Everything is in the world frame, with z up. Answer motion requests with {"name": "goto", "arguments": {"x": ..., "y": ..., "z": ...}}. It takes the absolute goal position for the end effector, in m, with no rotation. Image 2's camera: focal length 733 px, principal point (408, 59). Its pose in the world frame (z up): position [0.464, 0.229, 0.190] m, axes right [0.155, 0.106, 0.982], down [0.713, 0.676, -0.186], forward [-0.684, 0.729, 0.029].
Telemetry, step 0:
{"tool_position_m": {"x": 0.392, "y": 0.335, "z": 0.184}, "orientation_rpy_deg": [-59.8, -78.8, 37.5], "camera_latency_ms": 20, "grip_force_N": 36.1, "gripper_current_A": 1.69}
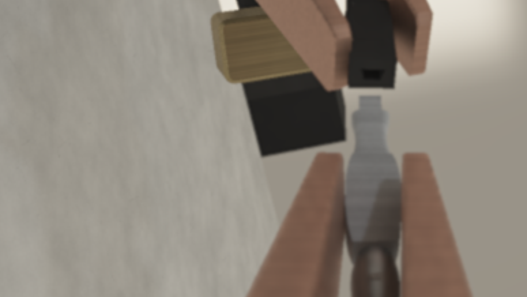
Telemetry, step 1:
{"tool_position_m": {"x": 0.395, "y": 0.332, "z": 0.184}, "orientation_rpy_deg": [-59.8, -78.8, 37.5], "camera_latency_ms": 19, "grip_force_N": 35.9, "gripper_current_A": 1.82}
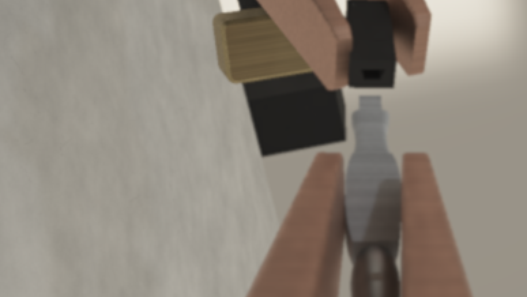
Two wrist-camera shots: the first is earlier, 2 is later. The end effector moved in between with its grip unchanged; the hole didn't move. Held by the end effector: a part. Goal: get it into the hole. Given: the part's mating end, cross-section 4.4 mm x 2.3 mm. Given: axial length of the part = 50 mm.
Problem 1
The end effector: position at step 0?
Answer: {"x": 0.392, "y": 0.335, "z": 0.184}

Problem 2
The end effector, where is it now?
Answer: {"x": 0.395, "y": 0.332, "z": 0.184}

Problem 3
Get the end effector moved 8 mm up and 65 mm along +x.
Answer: {"name": "goto", "arguments": {"x": 0.460, "y": 0.332, "z": 0.192}}
